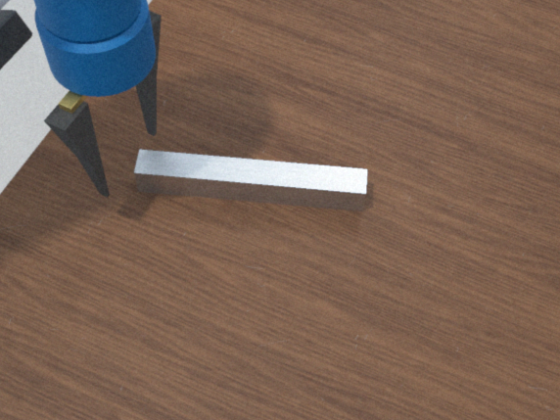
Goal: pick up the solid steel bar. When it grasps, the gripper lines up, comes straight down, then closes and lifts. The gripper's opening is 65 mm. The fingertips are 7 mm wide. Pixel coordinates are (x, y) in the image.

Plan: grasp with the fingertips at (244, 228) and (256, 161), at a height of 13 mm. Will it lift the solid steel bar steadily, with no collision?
Yes.
